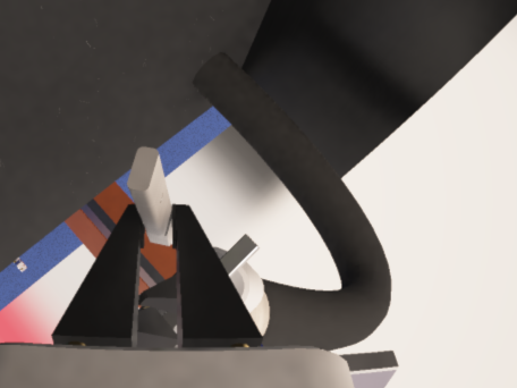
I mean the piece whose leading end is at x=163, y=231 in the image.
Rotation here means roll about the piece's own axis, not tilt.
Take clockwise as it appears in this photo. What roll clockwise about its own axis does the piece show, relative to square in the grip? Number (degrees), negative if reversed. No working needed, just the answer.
14.2
